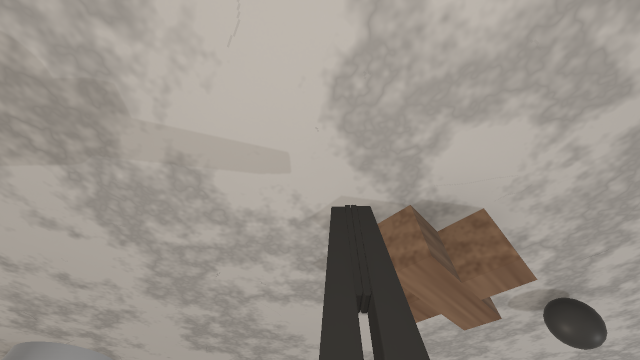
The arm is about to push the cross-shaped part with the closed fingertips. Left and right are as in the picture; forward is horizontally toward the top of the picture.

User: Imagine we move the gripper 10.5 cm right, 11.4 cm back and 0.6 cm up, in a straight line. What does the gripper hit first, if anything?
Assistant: The cross-shaped part

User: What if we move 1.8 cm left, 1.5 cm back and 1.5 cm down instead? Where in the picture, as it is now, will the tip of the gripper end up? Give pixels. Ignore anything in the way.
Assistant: [305, 213]

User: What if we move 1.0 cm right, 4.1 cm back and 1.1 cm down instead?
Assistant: [361, 256]
